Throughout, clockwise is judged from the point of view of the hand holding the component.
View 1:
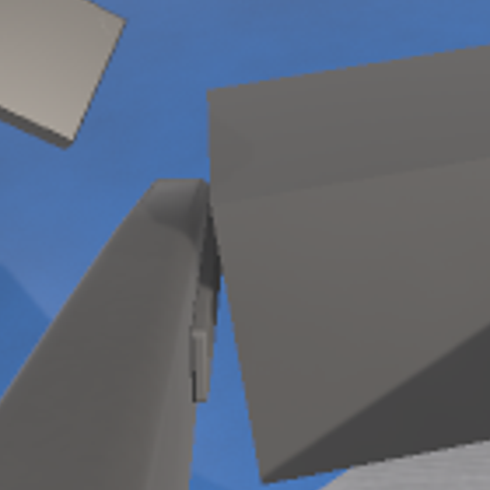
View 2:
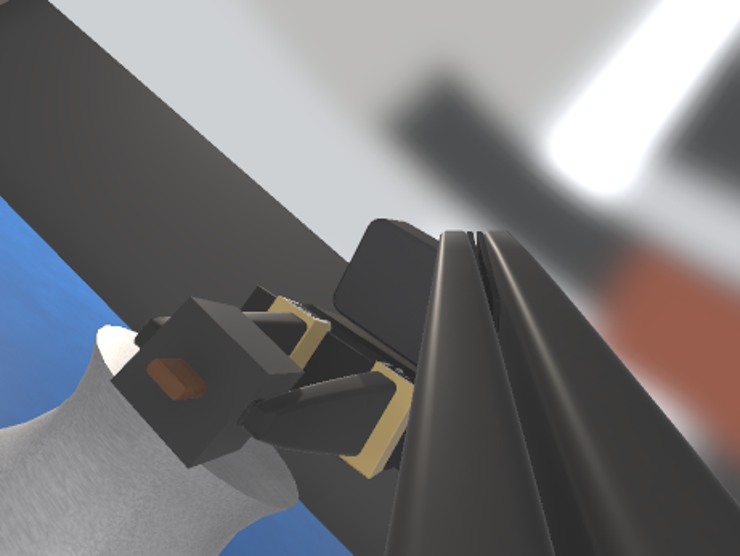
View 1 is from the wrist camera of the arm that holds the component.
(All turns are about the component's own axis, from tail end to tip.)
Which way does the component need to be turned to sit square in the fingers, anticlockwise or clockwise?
Clockwise

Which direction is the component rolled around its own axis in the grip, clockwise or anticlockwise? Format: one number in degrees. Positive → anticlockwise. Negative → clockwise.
+8.2
